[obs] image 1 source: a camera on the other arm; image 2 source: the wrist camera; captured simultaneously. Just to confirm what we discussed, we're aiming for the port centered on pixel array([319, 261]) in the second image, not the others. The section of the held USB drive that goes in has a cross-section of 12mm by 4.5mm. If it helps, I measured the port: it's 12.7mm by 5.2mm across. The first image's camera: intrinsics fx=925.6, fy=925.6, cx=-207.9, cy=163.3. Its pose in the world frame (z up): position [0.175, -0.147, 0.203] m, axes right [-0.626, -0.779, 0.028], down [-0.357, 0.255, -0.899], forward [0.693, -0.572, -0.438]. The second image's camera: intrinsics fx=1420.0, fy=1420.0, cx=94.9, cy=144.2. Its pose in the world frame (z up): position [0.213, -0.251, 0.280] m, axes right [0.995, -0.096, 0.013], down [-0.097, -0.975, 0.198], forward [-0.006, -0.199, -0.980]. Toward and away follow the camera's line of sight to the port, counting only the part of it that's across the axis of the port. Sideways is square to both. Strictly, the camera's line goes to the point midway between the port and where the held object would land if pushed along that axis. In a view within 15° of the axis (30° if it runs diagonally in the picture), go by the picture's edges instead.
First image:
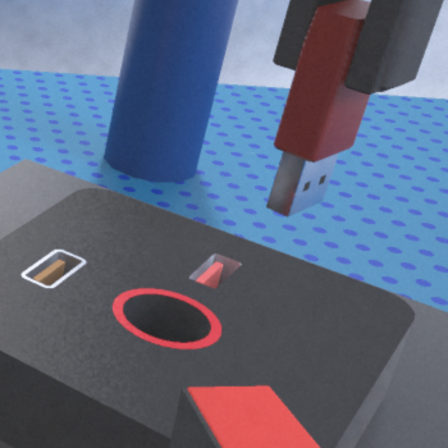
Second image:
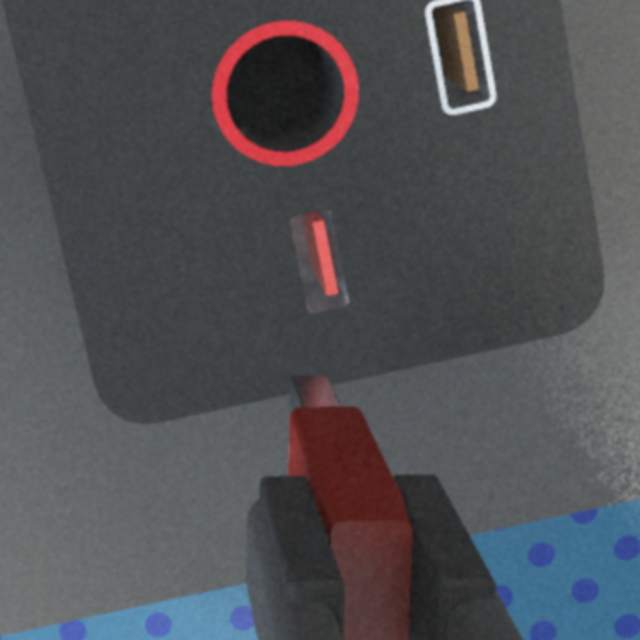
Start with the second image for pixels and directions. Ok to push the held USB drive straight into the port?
Not yet. Twist the held USB drive 12.2 degrees counterclockwise, as seen from its rear end. Shift the held USB drive 9.8 mm right and 13.7 mm toward the camera. Then push it straight in.
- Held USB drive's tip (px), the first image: [294, 205]
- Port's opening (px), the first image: [215, 270]
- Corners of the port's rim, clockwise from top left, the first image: [187, 277], [215, 252], [242, 263], [216, 289]
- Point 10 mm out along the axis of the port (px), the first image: [228, 223]
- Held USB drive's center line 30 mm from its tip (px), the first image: [342, 54]
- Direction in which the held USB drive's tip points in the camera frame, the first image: [-0.04, 0.90, 0.44]
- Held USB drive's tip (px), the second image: [307, 422]
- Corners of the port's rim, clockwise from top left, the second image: [288, 217], [330, 208], [349, 305], [308, 314]
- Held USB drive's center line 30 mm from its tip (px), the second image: [353, 544]
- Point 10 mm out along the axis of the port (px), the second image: [333, 285]
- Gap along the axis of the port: 10.5 mm
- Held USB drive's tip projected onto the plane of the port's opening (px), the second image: [294, 389]
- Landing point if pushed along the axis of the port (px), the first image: [279, 252]
